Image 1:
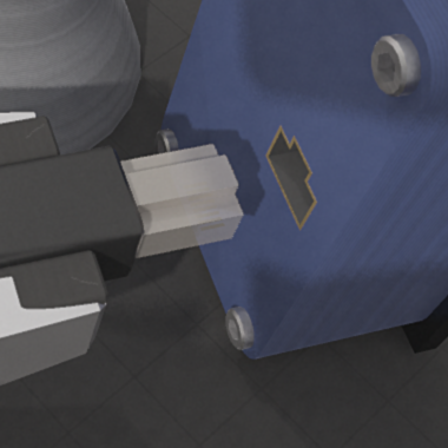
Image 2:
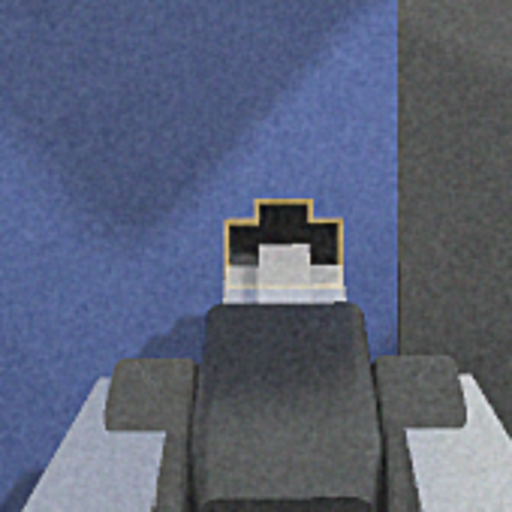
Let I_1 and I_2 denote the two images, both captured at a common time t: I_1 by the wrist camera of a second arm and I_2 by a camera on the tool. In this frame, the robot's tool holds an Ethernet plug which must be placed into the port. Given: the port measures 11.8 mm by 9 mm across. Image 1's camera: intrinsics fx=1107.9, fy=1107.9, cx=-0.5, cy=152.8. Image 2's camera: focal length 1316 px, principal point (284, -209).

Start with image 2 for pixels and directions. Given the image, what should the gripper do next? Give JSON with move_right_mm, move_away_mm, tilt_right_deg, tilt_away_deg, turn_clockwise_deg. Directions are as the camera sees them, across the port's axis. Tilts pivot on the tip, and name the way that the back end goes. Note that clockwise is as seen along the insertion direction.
{"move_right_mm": 0.0, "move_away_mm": 0.1, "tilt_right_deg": 0, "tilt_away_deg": 0, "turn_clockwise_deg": 0}
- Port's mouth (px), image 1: (290, 177)
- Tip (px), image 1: (224, 190)
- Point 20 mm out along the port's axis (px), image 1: (157, 204)
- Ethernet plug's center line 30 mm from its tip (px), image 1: (16, 232)
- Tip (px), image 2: (284, 296)
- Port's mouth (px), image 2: (284, 253)
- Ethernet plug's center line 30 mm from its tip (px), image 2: (286, 475)
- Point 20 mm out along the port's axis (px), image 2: (285, 346)
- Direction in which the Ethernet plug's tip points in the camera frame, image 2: [0.00, -0.08, 1.00]
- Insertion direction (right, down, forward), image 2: [-0.01, -0.08, 1.00]
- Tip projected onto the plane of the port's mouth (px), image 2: (284, 253)
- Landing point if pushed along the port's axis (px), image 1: (290, 177)

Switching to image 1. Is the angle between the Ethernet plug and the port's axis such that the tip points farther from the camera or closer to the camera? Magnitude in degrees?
0°
